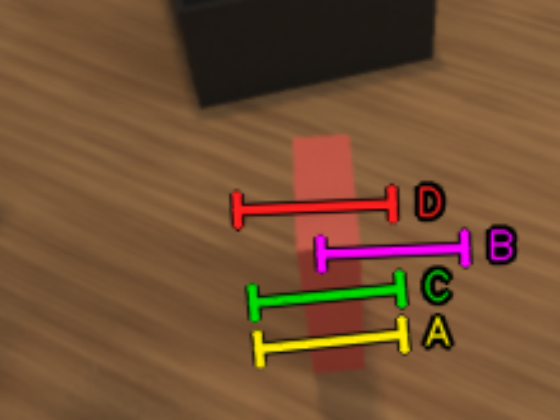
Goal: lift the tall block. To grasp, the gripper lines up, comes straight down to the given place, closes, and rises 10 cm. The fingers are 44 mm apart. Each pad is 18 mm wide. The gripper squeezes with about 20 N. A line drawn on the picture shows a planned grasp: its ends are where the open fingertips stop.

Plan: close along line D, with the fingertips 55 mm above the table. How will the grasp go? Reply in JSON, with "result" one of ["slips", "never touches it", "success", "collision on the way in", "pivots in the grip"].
{"result": "success"}
